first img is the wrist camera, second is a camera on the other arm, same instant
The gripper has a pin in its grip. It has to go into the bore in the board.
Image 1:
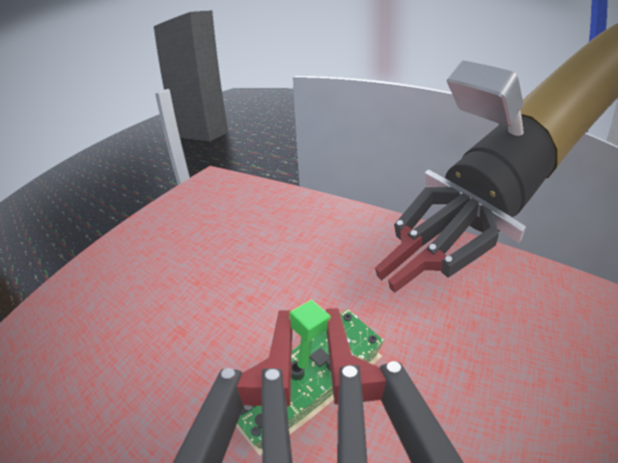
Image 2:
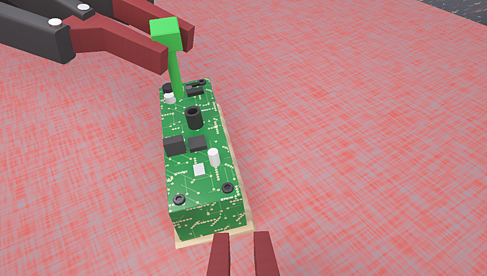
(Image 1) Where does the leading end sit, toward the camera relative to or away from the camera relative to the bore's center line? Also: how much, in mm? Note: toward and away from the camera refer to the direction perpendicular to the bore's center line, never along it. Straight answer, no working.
3.1 mm toward
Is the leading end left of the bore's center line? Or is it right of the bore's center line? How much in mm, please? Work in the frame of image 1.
3.2 mm right
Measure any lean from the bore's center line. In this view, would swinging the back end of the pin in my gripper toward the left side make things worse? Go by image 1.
No
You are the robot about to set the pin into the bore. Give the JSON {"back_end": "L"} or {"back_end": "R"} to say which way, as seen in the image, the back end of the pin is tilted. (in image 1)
{"back_end": "R"}
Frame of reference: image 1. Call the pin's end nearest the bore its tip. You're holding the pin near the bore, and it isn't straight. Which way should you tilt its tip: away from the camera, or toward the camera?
away
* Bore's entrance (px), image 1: [296, 367]
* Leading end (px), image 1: [302, 364]
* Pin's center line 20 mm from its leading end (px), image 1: [306, 342]
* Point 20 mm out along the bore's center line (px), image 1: [295, 352]
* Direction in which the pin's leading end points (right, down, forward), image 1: [-0.09, 0.83, 0.54]
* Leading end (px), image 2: [179, 95]
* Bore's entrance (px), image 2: [192, 110]
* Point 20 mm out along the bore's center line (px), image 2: [184, 80]
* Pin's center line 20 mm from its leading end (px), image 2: [172, 64]
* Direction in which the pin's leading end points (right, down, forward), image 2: [0.01, 0.62, 0.78]
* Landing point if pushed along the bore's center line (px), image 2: [184, 113]
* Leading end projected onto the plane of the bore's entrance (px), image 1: [302, 372]
